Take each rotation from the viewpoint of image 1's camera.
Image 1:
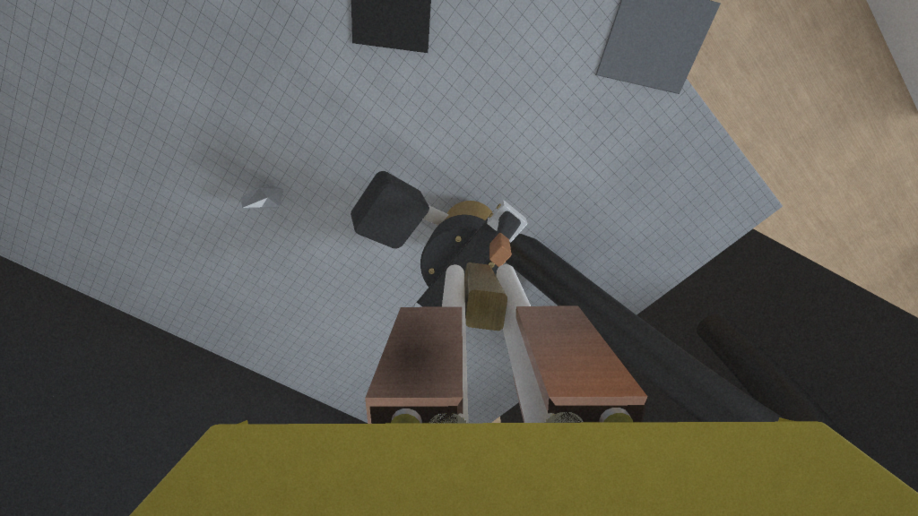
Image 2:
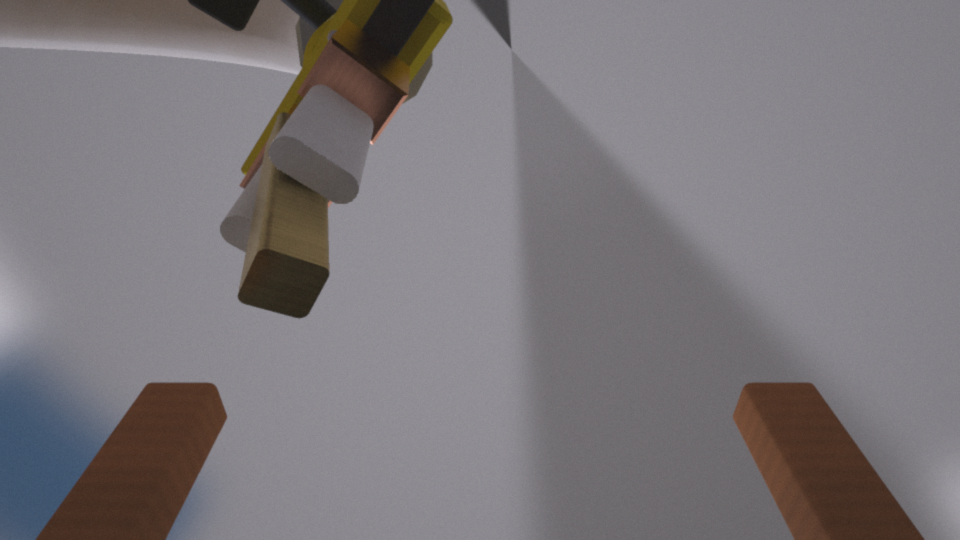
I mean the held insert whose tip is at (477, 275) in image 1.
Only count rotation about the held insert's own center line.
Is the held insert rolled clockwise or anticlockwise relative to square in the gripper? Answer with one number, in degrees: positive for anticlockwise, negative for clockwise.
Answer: -8
